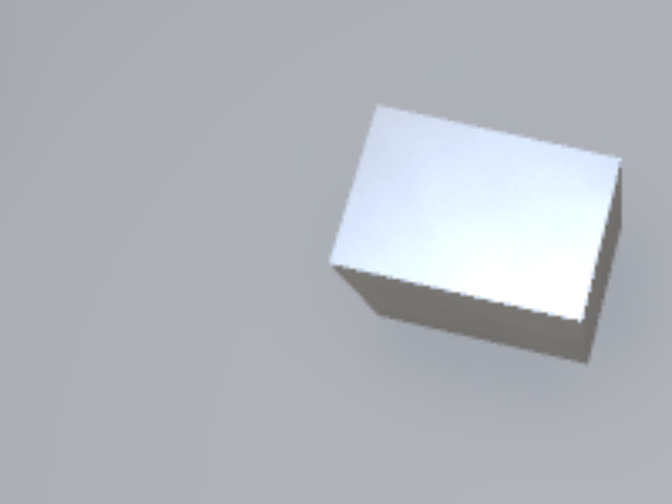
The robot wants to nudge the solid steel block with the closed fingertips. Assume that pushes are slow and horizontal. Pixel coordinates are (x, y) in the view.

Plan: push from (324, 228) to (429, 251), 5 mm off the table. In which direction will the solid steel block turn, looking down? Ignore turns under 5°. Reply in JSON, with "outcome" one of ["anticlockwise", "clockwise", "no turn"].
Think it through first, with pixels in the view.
In the view, it goes mostly right.
The center of mass is at (490, 243). Projected to the push's height, it's at (499, 267).
The push's line passes through the center of mass.
Pushing right, through the center of mass, slides it with almost no turn.
Answer: {"outcome": "no turn"}
